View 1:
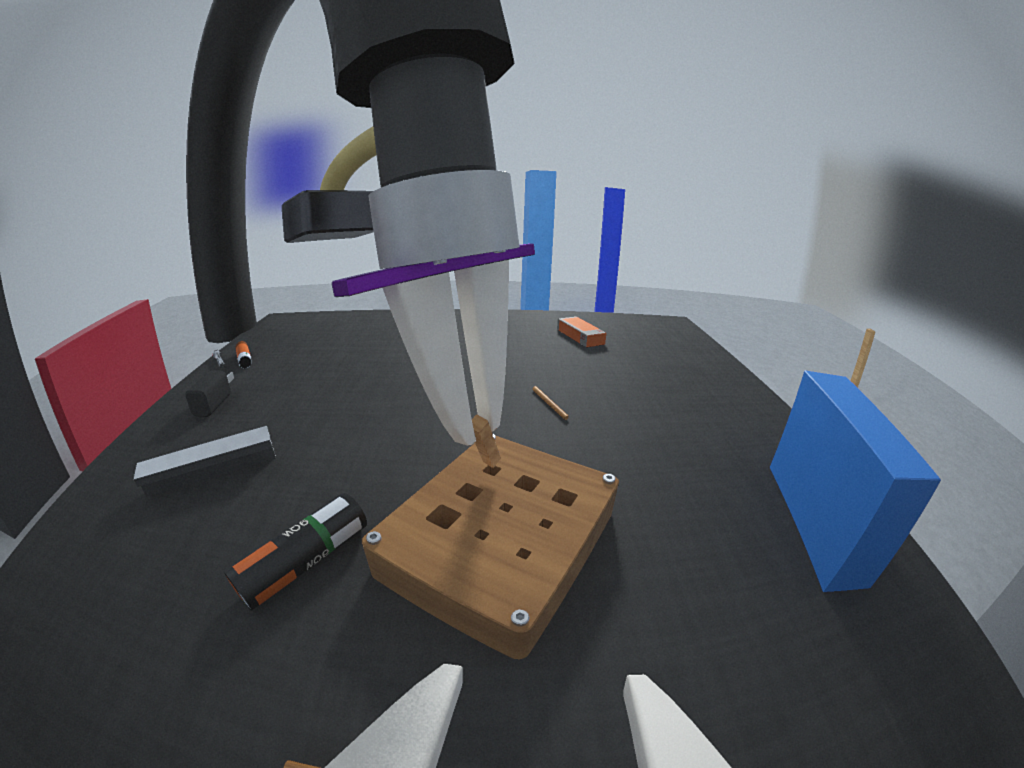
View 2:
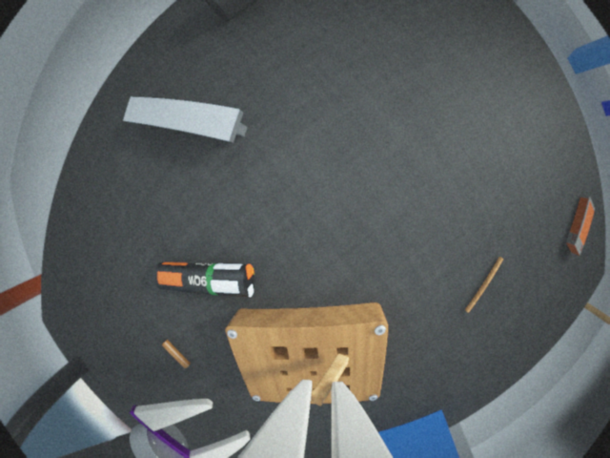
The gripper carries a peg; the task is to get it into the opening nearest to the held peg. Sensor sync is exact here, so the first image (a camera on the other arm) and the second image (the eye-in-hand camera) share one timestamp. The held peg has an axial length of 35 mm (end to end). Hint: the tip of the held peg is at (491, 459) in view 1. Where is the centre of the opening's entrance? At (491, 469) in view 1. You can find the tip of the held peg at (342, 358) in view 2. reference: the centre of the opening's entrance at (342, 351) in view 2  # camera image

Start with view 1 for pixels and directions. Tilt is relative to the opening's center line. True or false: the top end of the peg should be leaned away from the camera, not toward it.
True
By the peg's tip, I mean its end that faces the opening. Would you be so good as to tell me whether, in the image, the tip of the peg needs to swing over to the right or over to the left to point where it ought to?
It needs to swing 11° over to the left.
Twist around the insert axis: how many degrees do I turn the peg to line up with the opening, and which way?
8°, counterclockwise
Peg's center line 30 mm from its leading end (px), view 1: (479, 428)
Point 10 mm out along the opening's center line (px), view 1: (491, 454)
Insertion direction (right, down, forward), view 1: [-0.03, 0.89, 0.45]
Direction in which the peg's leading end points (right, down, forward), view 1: [0.14, 0.61, 0.78]
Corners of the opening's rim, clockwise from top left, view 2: (336, 348), (348, 347), (348, 355), (336, 356)
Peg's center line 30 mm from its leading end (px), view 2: (319, 394)
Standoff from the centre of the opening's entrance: 7 mm
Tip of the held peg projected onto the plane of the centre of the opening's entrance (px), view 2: (342, 351)
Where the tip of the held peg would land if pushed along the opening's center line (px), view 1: (491, 469)
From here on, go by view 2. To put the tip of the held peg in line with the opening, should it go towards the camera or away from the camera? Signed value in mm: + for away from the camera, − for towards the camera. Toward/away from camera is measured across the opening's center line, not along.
0
